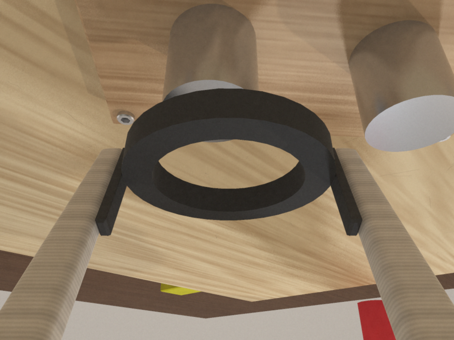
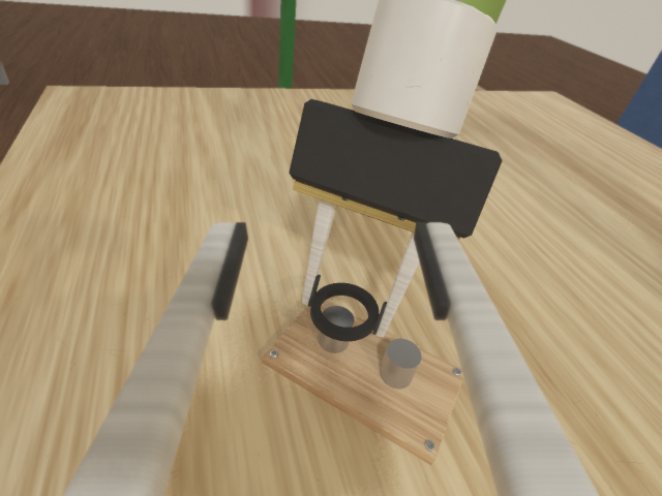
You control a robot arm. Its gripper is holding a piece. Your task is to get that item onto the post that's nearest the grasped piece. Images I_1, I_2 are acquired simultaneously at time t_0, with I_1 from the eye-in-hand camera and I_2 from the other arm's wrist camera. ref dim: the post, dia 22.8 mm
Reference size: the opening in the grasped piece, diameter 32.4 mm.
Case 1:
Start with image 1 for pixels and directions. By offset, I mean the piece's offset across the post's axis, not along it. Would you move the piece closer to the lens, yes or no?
Yes
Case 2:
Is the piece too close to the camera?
No.
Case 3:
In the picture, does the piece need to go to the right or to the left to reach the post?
It needs to go to the left.
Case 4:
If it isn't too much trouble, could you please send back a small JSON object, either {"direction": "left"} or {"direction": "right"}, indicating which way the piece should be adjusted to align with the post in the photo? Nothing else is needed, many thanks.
{"direction": "left"}
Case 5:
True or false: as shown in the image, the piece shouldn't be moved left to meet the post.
False
